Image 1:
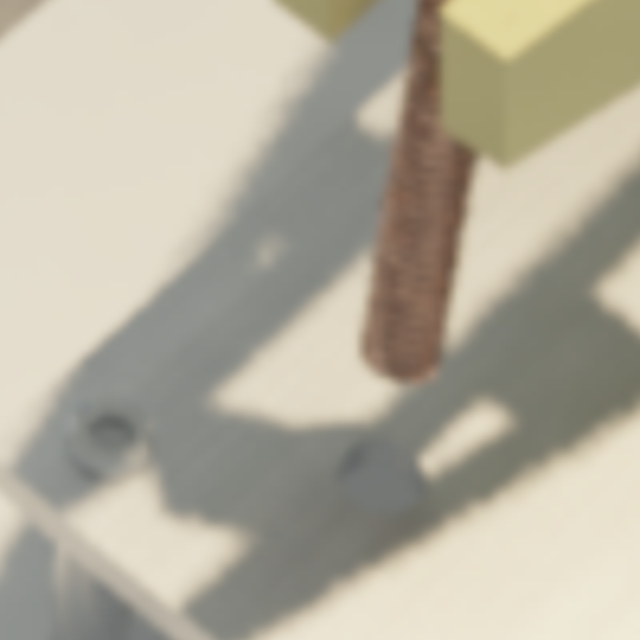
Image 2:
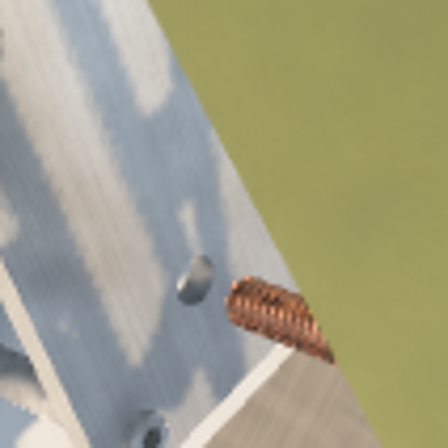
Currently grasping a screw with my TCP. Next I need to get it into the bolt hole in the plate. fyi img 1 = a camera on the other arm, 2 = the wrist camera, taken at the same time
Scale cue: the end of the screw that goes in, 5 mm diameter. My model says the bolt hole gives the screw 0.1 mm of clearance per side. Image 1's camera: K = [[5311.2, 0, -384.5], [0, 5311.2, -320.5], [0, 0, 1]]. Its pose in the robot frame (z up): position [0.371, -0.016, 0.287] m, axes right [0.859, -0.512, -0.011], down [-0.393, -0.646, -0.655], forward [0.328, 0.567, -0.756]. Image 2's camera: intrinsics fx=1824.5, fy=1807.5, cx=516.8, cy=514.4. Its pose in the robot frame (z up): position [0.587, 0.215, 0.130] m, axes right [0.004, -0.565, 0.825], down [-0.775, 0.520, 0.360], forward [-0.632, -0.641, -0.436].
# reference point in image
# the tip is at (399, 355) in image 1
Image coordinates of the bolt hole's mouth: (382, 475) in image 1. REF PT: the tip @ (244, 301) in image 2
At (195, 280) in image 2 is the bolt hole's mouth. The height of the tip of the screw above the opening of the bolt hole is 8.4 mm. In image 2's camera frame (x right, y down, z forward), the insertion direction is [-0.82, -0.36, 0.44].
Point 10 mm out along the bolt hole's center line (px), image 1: (399, 381)
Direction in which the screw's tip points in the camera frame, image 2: [-0.76, -0.33, 0.56]
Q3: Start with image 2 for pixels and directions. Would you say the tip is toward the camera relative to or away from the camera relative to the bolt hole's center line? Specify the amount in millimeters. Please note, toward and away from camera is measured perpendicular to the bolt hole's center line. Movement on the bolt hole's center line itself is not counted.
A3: Toward, 2.9 mm
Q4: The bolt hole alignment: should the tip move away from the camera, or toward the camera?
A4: Away
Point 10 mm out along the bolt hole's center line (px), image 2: (274, 312)
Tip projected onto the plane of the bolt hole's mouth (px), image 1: (385, 434)
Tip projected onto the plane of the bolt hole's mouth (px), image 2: (177, 274)
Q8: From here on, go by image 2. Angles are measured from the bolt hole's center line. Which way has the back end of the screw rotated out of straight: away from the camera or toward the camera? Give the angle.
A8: Toward the camera, 7.9°
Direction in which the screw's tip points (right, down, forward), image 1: [-0.02, 0.75, 0.66]
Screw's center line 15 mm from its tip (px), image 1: (431, 178)
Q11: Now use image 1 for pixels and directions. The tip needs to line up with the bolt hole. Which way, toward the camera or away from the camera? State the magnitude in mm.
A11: Toward, 2.9 mm
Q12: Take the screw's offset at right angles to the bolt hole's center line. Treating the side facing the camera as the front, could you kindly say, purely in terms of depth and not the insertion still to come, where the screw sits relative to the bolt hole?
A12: Behind it
